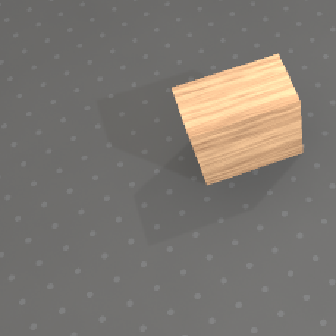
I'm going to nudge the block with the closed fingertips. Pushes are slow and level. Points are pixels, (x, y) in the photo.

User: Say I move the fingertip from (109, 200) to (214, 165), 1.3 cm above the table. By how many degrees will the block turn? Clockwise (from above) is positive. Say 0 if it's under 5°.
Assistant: -22
